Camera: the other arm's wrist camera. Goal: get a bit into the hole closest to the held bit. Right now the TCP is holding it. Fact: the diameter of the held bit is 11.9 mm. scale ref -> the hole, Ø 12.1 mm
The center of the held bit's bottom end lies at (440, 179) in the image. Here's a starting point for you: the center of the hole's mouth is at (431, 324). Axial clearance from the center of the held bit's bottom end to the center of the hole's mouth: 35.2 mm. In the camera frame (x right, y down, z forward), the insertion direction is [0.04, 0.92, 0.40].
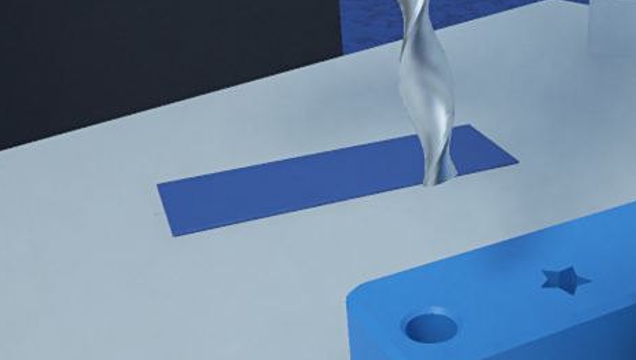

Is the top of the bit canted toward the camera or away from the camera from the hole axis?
Away
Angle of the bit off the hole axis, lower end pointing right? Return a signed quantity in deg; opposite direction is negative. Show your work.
Lower end at (440, 179)
30 mm back along its center line: (420, 42)
If it were straight, that would be at (437, 46)
The difference has a component of 17.0 px left
At about 4.83 px/mm, that's 17.0 / 4.83 = 3.5 mm
Its top leans asin(3.5 / 30) = 7° that way, so its lower end points right
Final answer: 7
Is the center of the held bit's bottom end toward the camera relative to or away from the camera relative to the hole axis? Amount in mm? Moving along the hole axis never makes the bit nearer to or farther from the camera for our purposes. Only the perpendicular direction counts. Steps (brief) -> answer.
Lower end at (440, 179), hole at (431, 324)
Gap along the axis ≈ 35.2 mm
Pushed straight in, it lands at (443, 314)
Its miss has a component of 9.6 px away from the camera
Scale that way ≈ 2.5 px/mm
Offset = 9.6 / 2.5 = 3.8 mm
Final answer: Away, 3.8 mm
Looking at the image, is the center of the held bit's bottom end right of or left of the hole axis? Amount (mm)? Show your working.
Lower end at (440, 179), hole at (431, 324)
Gap along the axis ≈ 35.2 mm
Pushed straight in, it lands at (443, 314)
Its miss has a component of 12.9 px right
Scale that way ≈ 4.3 px/mm
Offset = 12.9 / 4.3 = 3.0 mm
Final answer: Right, 3.0 mm
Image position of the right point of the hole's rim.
(457, 323)
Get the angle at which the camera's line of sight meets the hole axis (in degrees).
55°
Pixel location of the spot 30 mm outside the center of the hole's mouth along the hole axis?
(427, 208)
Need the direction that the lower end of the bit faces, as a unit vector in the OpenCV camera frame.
[0.15, 0.96, 0.22]
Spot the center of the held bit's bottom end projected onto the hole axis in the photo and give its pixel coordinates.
(426, 187)
